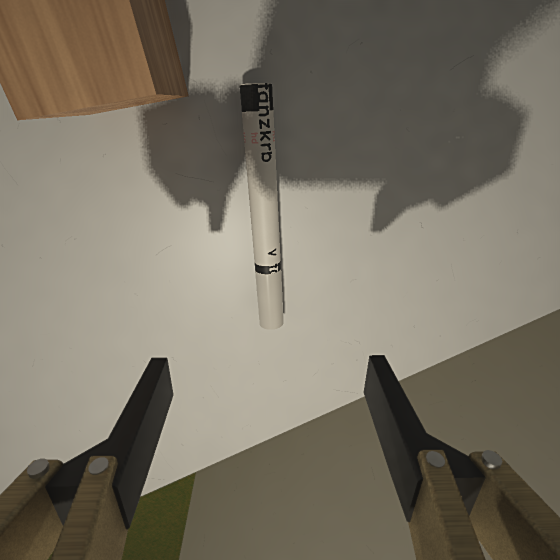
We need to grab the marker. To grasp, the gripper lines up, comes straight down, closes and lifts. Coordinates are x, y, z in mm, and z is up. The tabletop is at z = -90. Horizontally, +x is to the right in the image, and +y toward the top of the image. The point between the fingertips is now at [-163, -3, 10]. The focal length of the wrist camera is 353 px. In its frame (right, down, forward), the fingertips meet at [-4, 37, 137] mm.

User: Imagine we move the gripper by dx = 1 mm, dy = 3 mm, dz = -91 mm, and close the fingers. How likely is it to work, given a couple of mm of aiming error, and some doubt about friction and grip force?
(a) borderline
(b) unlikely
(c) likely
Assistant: a

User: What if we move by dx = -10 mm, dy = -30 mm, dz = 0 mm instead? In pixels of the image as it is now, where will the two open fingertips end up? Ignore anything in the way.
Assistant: [156, 432] and [334, 429]

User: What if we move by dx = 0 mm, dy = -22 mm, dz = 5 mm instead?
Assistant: [175, 426] and [363, 423]

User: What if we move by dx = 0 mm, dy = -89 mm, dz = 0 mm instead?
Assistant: [195, 514] and [346, 510]

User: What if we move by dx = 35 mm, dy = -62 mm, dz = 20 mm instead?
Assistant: [263, 523] and [442, 519]
